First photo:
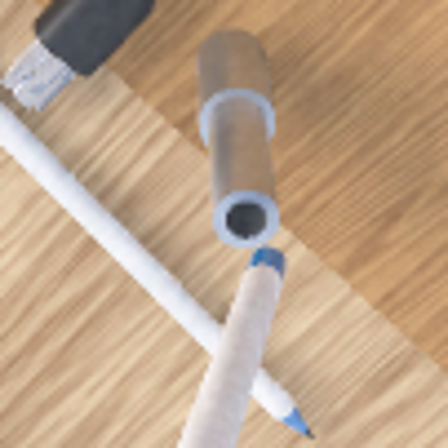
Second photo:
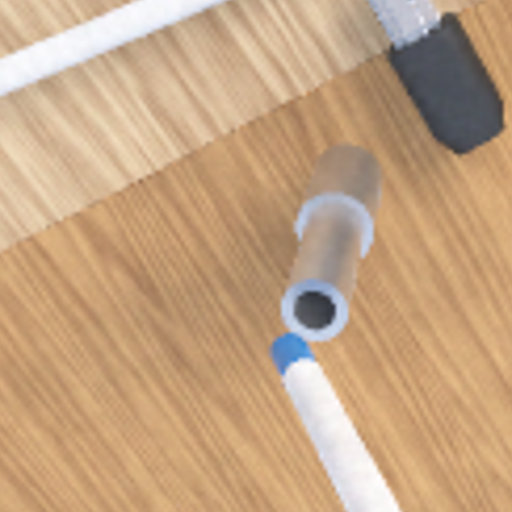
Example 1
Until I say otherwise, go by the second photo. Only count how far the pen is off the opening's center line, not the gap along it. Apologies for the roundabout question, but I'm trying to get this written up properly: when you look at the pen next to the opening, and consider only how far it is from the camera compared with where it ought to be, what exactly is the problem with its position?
It's too far from the camera
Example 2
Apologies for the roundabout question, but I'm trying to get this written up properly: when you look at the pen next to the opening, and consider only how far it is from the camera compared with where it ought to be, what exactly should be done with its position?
Move it closer to the camera
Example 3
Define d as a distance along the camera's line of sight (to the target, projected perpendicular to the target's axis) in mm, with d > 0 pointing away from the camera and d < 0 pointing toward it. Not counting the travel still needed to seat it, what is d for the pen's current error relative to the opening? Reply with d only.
3.7
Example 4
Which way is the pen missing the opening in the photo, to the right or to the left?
It's missing it to the left.
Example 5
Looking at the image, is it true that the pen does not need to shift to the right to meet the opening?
No
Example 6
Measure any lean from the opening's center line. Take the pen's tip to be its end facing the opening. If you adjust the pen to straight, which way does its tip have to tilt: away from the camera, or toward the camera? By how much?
Toward the camera, 8.5 degrees
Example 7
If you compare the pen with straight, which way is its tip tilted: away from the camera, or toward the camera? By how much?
Away from the camera, 8.5 degrees
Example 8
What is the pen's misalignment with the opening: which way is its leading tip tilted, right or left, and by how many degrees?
Left, 15.7 degrees
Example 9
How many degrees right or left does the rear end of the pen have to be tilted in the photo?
15.7° left.
